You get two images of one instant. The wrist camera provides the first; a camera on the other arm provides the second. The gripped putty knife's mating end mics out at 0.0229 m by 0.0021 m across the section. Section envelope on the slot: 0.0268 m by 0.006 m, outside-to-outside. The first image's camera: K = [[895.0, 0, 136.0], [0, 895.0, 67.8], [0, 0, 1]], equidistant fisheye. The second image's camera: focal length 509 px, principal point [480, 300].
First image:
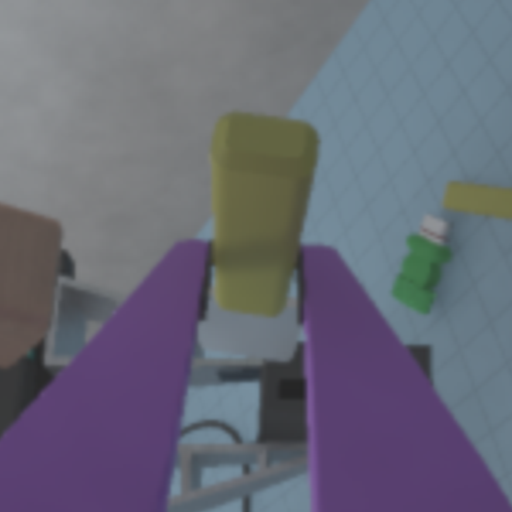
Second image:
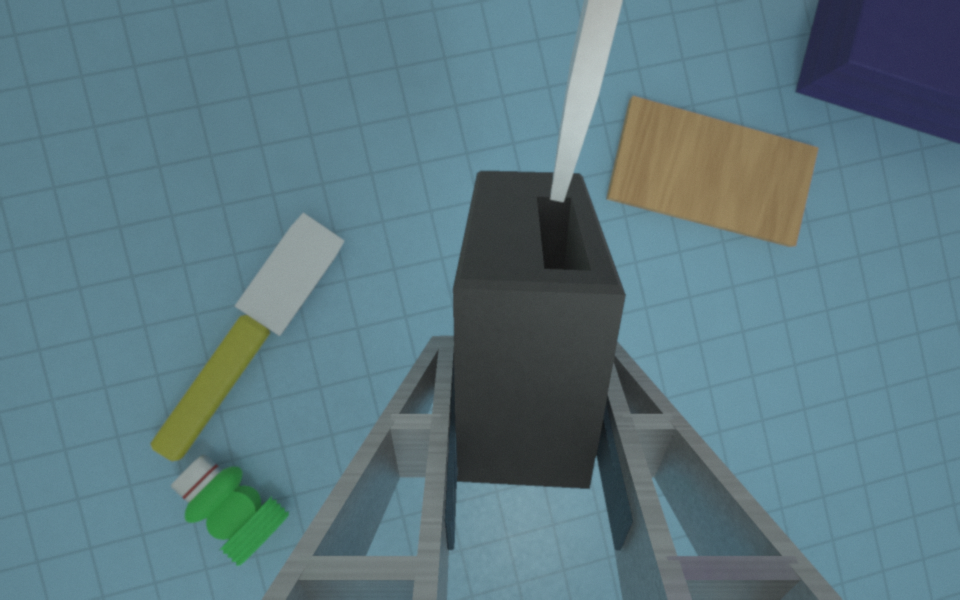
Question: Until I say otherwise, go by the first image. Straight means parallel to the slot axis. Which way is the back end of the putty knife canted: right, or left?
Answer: It's canted right.
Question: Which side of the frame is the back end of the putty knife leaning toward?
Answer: Right
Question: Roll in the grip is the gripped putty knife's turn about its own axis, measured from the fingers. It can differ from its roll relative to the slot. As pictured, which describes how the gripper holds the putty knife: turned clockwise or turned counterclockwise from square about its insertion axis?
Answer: It's held turned clockwise from square.
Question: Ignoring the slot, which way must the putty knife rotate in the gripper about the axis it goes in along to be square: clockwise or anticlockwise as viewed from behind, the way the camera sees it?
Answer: anticlockwise
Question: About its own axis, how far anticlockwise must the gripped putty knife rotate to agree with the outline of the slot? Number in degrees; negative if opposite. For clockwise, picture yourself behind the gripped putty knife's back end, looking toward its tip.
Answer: 6
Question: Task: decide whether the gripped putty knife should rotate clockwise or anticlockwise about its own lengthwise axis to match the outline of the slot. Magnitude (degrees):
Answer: Anticlockwise, 6 deg
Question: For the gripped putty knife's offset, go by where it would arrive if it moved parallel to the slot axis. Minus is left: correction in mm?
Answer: 23.0 mm
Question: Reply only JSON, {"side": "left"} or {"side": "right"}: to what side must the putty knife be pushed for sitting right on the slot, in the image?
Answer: {"side": "right"}
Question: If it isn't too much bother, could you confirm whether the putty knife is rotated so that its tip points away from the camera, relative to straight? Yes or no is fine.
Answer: Yes
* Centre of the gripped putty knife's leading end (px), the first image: [245, 354]
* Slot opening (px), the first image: [329, 390]
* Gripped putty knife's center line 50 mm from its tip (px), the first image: [251, 296]
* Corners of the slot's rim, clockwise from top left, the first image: [279, 378], [378, 381], [379, 402], [278, 399]
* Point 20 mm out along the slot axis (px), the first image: [337, 364]
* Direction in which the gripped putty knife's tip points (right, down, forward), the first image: [0.09, 0.52, 0.85]
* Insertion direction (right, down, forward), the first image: [0.08, 0.64, 0.77]
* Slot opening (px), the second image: [559, 228]
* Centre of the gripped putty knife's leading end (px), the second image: [560, 164]
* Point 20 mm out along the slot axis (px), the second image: [573, 85]
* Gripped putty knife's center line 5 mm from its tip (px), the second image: [572, 110]
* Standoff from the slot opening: 16.3 mm
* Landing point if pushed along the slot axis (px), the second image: [546, 308]
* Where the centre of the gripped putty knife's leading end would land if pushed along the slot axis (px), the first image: [244, 376]
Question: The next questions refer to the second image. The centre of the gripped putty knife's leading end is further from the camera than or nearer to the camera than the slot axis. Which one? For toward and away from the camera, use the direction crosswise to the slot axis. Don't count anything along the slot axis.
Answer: Nearer
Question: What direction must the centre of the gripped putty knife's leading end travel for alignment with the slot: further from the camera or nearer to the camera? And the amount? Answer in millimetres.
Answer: Further, 23.0 mm
